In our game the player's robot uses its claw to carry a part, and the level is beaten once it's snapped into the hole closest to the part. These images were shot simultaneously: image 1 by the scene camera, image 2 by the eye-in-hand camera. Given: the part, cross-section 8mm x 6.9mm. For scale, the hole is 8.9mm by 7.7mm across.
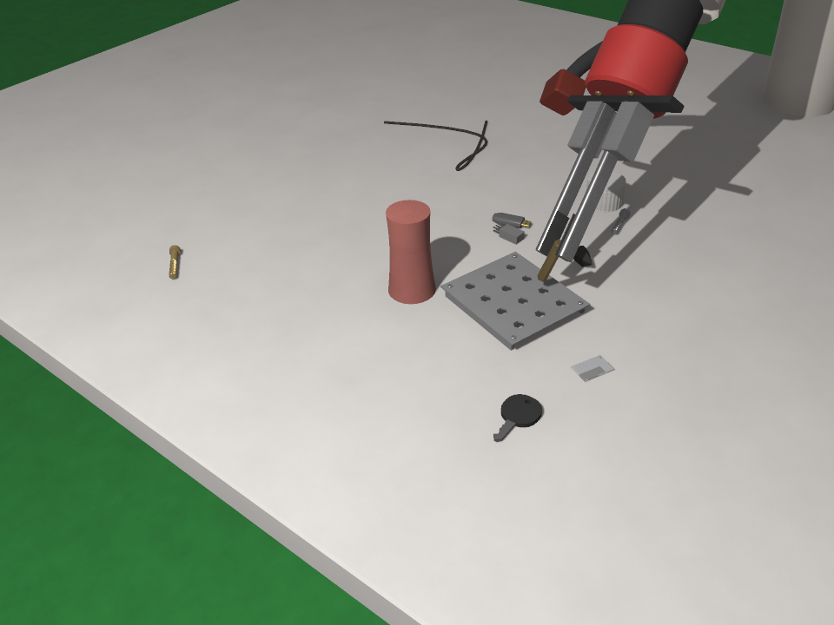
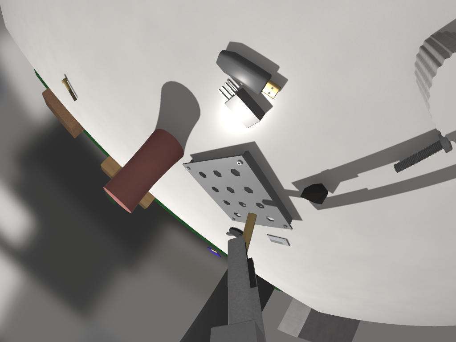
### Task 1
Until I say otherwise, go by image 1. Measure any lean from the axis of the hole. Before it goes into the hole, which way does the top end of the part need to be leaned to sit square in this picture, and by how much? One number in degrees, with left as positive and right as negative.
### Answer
15°

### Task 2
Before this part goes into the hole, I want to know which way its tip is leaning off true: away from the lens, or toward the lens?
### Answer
Away from the lens

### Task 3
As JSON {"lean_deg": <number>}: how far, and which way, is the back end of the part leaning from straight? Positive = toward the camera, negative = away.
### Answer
{"lean_deg": 16}

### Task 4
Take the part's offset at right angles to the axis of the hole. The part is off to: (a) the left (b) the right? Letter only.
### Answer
a
